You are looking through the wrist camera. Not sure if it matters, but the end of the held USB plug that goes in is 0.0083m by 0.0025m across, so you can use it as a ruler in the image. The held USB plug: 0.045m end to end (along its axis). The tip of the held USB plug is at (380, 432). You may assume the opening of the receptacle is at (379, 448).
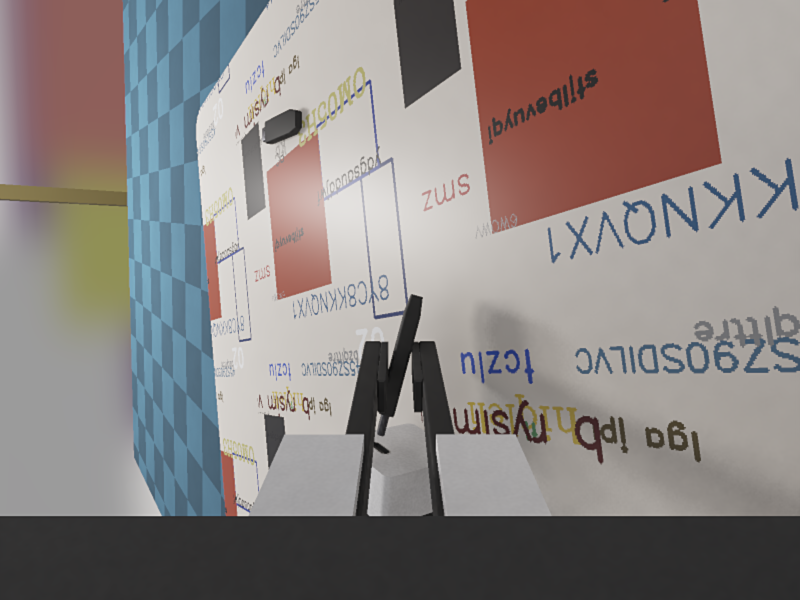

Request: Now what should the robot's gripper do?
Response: Swing the held USB plug's tail end 11° left and 8° to the near side, pivoting on its tip. Twist it 35° counterclockwise, as seen from its tail end. Then push it straight in.
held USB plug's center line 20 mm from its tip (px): (396, 372)
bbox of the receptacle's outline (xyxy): [370, 442, 389, 453]
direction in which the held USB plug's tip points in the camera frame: [-0.25, 0.97, 0.03]
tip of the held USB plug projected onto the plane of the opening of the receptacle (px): (379, 447)
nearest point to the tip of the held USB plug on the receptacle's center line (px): (380, 432)
